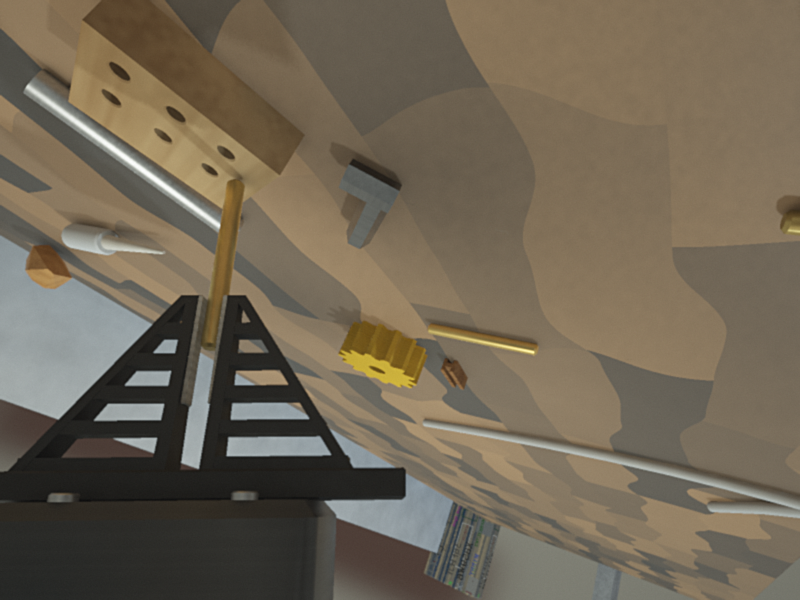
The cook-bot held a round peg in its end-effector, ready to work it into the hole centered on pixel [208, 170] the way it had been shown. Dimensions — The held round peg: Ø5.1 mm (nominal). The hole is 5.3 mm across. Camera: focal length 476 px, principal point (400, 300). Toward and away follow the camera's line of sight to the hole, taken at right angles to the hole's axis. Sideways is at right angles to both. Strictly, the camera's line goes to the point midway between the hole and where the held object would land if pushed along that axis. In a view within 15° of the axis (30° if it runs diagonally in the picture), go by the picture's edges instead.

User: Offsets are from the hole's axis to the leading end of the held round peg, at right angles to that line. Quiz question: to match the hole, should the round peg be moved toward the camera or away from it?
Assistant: Away from it
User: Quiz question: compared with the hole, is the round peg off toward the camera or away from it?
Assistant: Toward it
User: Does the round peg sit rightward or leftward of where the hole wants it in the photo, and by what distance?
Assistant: Rightward, 8 mm
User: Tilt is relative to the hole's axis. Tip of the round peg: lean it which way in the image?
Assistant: Right
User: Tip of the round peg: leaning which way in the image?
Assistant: Left
